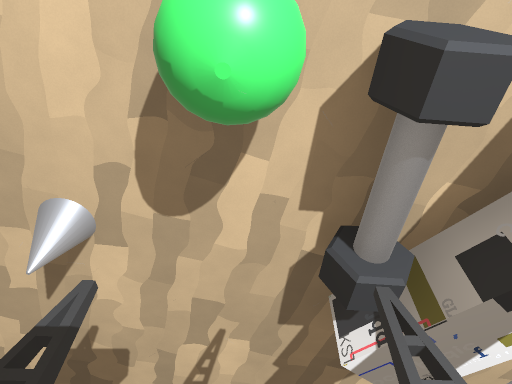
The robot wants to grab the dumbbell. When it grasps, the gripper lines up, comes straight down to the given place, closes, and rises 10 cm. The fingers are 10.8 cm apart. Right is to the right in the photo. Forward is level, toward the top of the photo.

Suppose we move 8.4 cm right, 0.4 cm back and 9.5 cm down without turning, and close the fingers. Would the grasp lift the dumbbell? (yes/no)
yes
